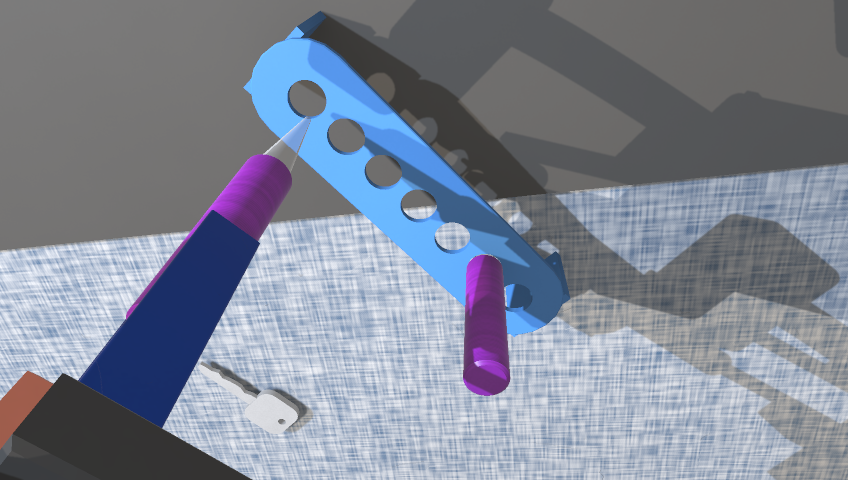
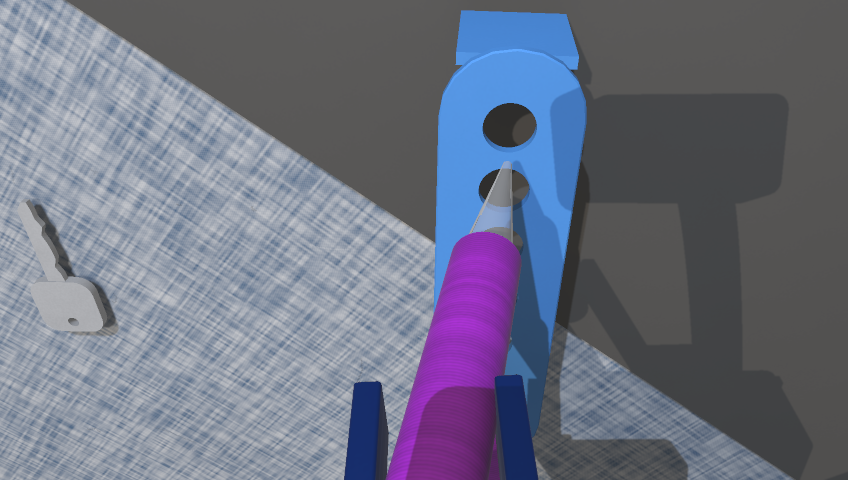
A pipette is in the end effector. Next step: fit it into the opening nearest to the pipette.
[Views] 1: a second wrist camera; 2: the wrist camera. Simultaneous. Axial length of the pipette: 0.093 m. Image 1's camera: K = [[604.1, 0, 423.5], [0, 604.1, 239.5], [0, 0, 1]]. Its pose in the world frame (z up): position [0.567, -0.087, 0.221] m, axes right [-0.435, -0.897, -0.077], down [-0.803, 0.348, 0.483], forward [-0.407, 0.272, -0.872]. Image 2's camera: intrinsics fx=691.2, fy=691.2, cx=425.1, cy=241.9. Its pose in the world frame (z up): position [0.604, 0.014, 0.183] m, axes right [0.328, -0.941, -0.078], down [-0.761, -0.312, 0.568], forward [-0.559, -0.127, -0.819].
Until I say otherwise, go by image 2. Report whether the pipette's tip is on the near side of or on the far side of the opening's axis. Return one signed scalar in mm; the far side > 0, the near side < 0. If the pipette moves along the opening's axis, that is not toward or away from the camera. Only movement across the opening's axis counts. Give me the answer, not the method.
+4

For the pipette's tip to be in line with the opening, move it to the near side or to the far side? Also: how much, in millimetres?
4 mm to the near side

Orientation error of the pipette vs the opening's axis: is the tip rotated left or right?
Right

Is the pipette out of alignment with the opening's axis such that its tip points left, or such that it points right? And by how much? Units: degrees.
7.5° right

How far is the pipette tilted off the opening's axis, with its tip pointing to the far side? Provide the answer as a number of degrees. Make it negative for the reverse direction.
-1.4

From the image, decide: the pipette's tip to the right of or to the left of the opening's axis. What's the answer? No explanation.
Left
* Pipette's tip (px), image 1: x=307, y=119
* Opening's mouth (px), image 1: x=306, y=99
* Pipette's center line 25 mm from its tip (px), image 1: x=280, y=158
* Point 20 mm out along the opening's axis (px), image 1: x=289, y=119
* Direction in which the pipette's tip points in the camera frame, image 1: [0.14, -0.58, 0.80]
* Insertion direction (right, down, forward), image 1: [0.08, -0.48, 0.87]
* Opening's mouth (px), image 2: x=509, y=128
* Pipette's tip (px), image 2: x=507, y=164
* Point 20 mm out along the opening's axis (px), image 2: x=511, y=169
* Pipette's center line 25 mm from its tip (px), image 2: x=493, y=228
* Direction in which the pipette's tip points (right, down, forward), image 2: [0.20, -0.59, 0.78]
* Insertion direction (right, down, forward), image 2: [0.08, -0.57, 0.82]
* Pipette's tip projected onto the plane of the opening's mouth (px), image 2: x=506, y=144
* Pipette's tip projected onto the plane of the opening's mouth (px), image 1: x=315, y=109
